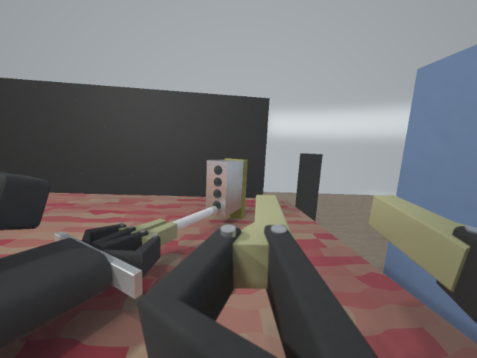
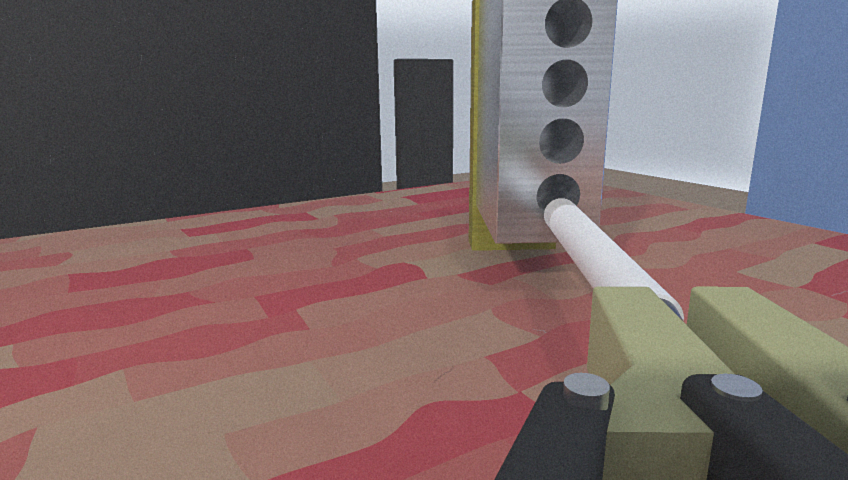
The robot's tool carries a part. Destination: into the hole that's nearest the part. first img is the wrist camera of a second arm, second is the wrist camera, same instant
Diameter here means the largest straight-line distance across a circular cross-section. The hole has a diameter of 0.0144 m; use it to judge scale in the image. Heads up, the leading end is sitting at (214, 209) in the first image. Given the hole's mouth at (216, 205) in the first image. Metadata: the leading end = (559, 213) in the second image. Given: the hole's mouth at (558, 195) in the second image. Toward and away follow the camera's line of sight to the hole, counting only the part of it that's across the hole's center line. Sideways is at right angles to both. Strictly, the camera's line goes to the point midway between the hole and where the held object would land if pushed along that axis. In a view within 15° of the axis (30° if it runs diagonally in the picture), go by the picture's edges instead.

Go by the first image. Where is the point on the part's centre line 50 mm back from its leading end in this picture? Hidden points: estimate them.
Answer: (192, 218)
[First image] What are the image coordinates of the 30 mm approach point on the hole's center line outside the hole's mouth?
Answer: (205, 210)
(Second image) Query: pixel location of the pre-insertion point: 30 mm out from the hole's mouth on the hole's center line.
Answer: (585, 218)
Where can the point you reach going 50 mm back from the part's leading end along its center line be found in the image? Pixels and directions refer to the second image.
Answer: (602, 262)
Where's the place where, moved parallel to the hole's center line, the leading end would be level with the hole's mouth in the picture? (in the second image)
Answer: (556, 210)
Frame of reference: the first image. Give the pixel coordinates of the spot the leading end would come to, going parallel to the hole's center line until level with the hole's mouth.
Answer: (216, 208)
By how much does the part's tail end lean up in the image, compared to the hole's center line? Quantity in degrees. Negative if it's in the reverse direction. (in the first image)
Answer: 2
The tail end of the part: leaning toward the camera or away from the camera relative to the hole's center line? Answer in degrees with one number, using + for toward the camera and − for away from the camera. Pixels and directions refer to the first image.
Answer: -2
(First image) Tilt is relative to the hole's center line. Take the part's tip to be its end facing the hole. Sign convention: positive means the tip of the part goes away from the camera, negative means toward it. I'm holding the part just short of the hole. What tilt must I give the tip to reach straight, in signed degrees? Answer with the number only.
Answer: 2
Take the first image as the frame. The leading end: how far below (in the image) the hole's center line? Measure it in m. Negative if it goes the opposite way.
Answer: 0.0040
